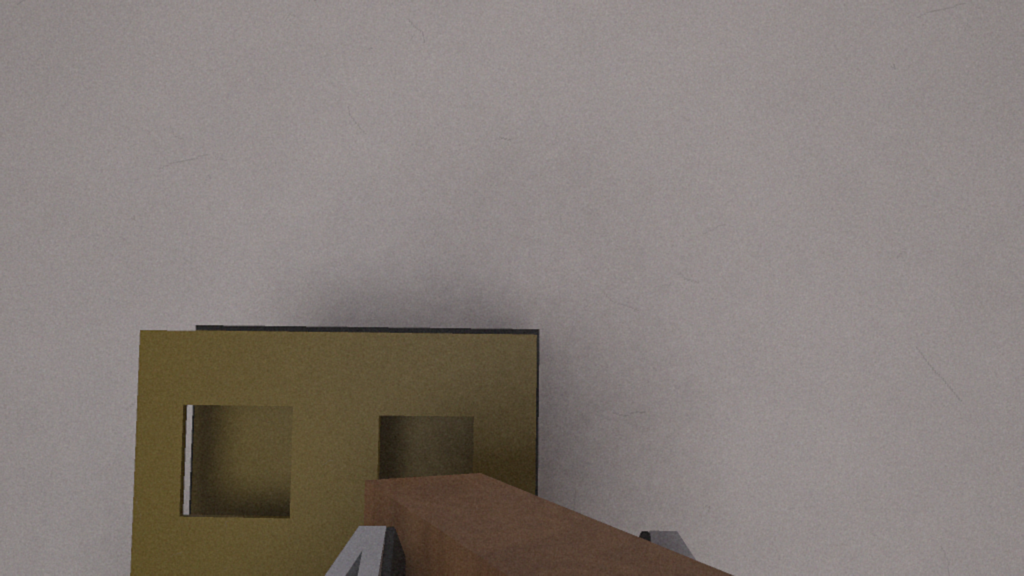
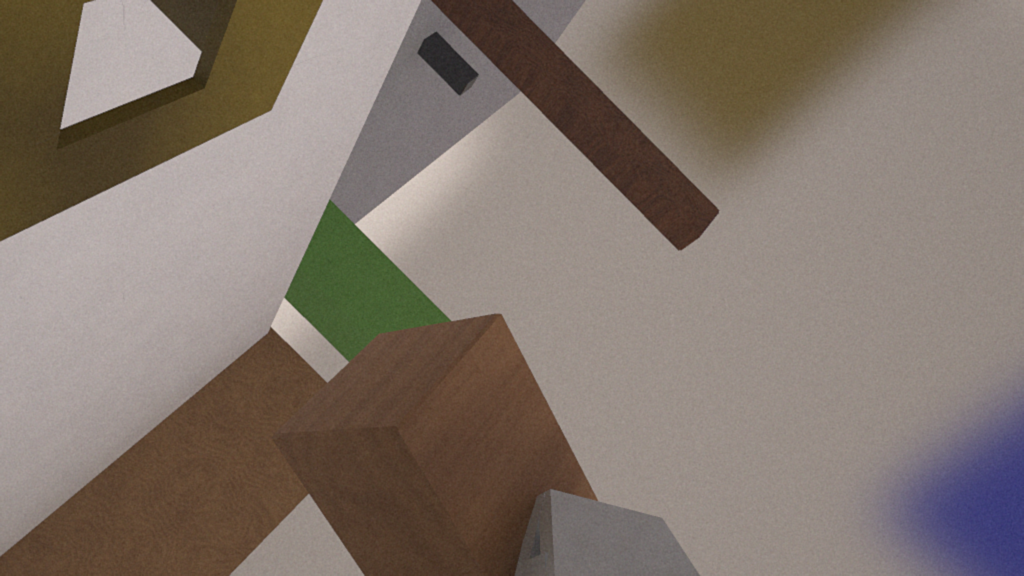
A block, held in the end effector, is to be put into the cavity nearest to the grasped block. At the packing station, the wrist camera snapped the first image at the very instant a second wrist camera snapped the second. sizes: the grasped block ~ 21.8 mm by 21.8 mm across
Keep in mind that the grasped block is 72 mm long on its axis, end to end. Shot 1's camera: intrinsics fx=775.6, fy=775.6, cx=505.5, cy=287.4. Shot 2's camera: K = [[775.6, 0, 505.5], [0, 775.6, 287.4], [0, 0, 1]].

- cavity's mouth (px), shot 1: [425, 464]
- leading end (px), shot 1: [422, 537]
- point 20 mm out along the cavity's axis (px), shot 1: [414, 480]
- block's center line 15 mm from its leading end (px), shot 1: [451, 558]
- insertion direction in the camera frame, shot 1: [0.02, 0.06, 1.00]
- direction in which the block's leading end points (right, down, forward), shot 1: [-0.41, 0.07, 0.91]
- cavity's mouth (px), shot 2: [155, 53]
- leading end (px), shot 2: [386, 372]
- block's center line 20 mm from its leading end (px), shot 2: [461, 499]
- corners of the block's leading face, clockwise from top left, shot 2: [269, 435], [378, 332], [500, 311], [396, 428]
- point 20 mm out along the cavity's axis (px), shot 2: [276, 174]
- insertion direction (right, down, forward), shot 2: [-0.71, -0.71, -0.02]
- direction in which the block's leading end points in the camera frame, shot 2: [-0.43, -0.84, -0.33]
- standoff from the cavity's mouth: 46 mm
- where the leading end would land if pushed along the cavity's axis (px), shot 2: [109, 97]
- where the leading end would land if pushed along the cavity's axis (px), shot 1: [446, 487]

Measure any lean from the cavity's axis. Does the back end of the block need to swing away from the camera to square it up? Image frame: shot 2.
No

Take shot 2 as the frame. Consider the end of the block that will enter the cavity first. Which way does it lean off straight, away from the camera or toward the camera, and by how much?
Toward the camera, 21°

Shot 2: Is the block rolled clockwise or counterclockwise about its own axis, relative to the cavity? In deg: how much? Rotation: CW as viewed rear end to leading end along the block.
0 degrees

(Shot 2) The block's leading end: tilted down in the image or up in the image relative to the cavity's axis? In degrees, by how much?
up, 14 degrees

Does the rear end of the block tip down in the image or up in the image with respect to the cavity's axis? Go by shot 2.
down

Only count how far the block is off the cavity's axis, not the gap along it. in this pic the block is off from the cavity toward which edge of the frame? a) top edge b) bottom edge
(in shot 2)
b

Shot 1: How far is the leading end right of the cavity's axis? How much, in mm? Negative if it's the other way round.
5

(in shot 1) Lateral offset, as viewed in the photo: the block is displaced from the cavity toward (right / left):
Right
